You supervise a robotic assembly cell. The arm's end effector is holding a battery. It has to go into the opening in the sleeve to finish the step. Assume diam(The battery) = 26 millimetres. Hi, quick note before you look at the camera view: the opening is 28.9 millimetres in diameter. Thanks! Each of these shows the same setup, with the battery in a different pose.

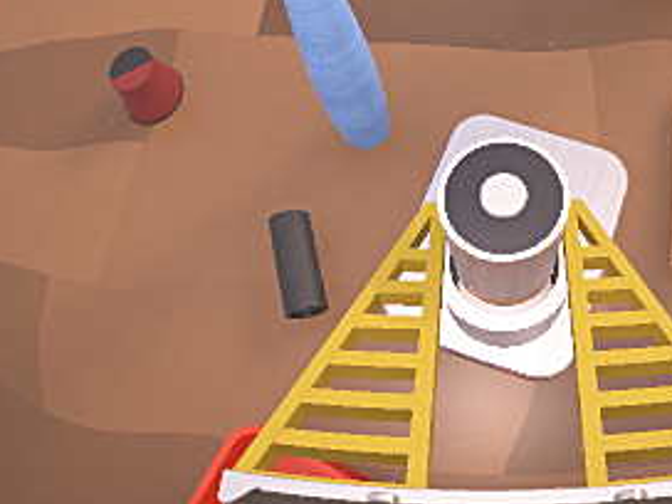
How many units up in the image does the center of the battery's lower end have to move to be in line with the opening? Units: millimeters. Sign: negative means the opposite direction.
-1
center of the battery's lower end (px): (504, 258)
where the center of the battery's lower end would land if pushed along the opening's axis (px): (504, 258)
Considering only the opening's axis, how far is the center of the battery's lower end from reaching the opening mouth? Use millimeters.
Hard to tell when looking along the axis: about 0 to 15 mm. A side view would settle it.

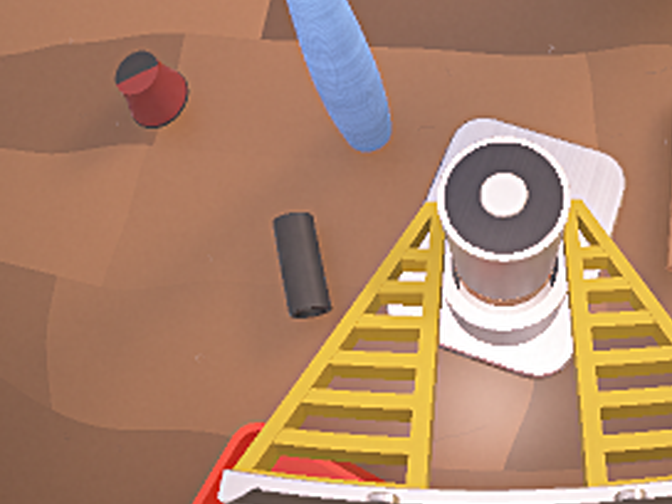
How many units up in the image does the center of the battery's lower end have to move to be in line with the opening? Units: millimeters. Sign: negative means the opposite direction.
0
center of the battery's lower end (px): (504, 258)
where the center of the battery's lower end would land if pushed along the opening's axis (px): (504, 263)
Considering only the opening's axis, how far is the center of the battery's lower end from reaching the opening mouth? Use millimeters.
Hard to tell when looking along the axis: about 1 to 20 mm. A side view would settle it.

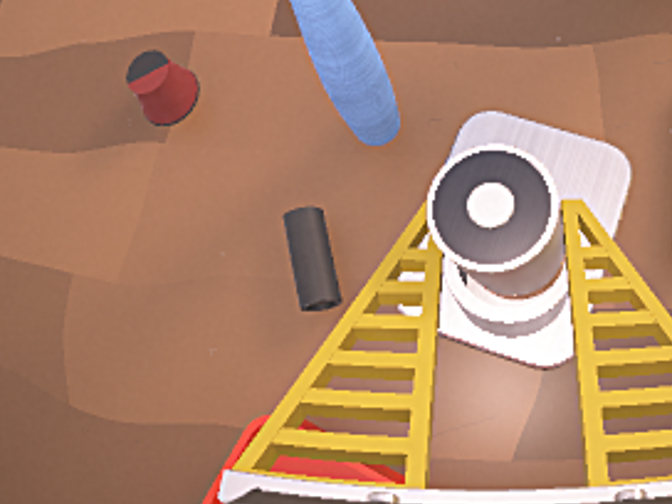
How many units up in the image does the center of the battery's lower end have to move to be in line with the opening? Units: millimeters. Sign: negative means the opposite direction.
0
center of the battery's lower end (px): (517, 252)
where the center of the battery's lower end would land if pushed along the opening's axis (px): (517, 257)
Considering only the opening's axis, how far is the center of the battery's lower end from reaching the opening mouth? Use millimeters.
Hard to tell when looking along the axis: about 2 to 21 mm. A side view would settle it.

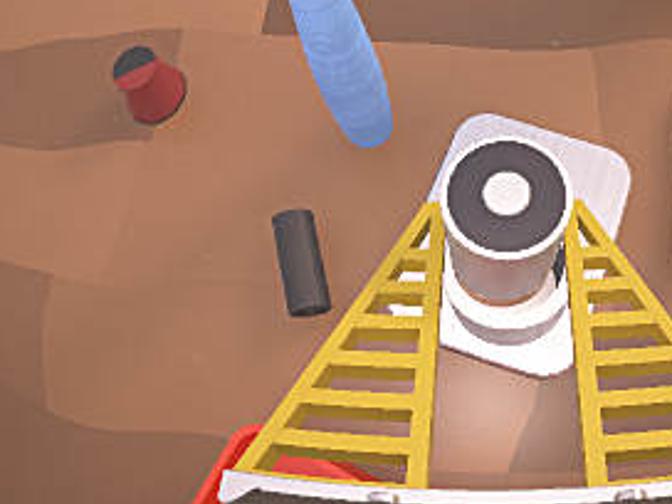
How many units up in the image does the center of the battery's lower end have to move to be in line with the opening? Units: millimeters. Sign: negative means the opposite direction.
0
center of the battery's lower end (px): (501, 259)
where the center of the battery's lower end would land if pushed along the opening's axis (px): (501, 260)
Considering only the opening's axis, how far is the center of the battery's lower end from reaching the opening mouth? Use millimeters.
Hard to tell when looking along the axis: about 0 to 15 mm. A side view would settle it.

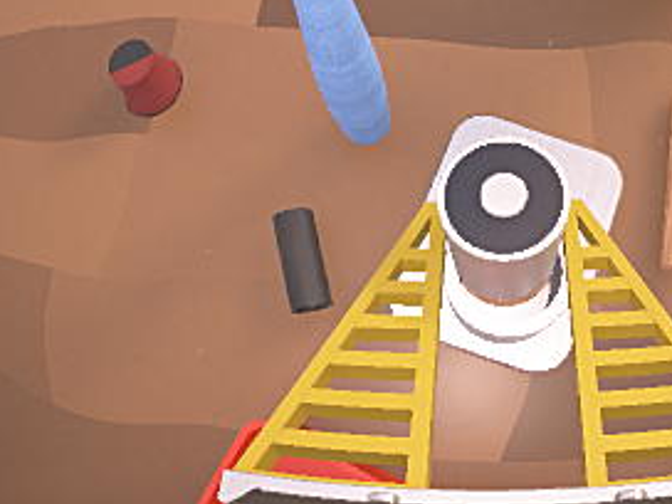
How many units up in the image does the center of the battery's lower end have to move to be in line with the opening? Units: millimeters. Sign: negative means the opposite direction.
-2
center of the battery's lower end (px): (504, 258)
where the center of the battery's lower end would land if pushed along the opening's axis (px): (502, 265)
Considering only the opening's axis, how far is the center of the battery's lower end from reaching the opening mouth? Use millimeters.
Hard to tell when looking along the axis: about 6 to 26 mm. A side view would settle it.
